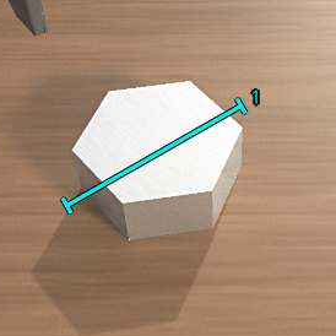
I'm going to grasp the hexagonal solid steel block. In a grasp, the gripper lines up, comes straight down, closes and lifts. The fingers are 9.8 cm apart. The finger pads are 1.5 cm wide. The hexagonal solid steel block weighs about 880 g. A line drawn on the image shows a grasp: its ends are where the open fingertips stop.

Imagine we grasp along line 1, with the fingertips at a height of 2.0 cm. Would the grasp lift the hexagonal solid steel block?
Yes.
